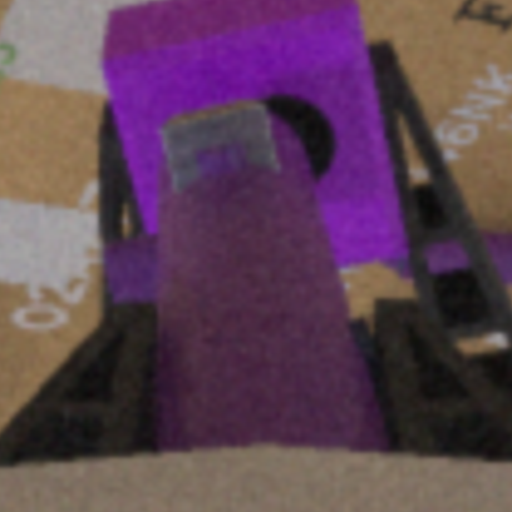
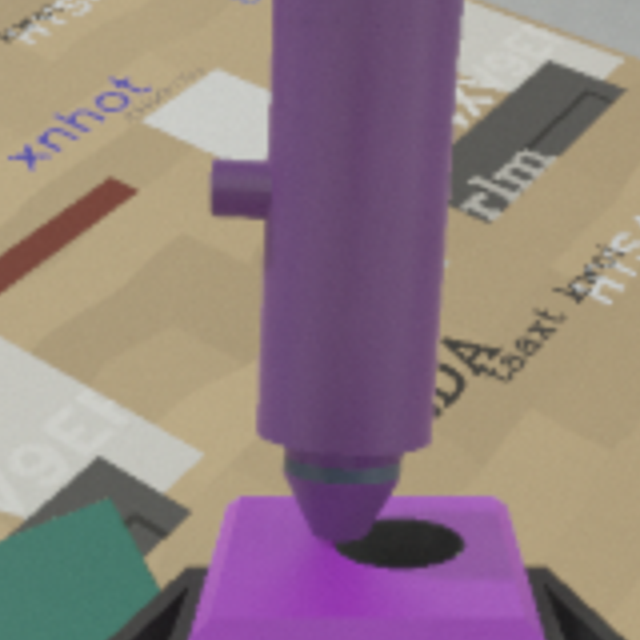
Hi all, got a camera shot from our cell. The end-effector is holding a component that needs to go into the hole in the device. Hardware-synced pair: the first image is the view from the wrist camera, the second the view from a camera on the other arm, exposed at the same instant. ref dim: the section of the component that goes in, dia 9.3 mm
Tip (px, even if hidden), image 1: (230, 152)
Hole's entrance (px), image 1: (281, 146)
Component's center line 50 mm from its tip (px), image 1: (261, 384)
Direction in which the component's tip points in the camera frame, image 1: [-0.03, -0.30, 0.95]
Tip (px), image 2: (338, 533)
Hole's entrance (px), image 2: (399, 542)
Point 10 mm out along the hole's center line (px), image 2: (400, 421)
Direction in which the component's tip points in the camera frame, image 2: [-0.06, 0.97, 0.23]
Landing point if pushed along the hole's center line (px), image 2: (338, 539)
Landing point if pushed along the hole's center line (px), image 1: (230, 150)

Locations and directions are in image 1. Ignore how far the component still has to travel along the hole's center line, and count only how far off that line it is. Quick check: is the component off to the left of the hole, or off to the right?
It's off to the left.

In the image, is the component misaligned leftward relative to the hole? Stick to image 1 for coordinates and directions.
Yes

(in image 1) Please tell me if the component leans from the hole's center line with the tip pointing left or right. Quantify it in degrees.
Left, 2 degrees

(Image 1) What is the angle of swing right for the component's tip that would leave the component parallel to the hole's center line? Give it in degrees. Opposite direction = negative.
2

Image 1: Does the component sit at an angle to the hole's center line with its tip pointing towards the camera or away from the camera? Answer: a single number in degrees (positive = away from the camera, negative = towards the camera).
6

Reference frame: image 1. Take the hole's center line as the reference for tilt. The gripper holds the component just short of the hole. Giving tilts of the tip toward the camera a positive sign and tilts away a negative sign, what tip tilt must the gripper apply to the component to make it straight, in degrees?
+6°

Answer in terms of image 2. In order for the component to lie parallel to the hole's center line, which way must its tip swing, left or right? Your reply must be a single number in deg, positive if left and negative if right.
-3
